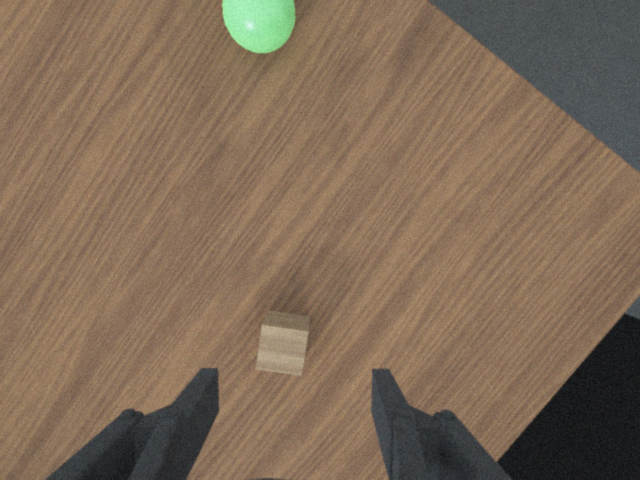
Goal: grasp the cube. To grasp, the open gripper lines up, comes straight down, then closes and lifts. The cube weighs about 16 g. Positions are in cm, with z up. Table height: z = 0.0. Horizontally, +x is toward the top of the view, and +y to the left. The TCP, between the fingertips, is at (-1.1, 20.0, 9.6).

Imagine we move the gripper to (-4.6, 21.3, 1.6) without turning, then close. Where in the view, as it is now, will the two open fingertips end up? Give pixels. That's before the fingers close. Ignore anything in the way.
(234, 377) and (335, 377)

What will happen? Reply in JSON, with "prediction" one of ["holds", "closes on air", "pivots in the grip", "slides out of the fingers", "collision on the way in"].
{"prediction": "slides out of the fingers"}

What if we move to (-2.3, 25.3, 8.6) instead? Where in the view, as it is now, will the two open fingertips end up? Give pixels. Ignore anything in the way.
(118, 403) and (261, 403)

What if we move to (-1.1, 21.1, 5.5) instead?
(220, 352) and (343, 352)

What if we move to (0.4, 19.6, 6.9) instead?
(239, 335) and (372, 335)

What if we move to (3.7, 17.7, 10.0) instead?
(267, 288) and (429, 289)

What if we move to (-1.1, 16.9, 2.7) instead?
(296, 333) and (404, 333)

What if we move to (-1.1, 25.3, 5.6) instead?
(144, 353) and (268, 353)

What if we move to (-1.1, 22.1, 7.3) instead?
(192, 366) and (326, 366)

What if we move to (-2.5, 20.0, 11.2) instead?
(209, 442) and (376, 442)
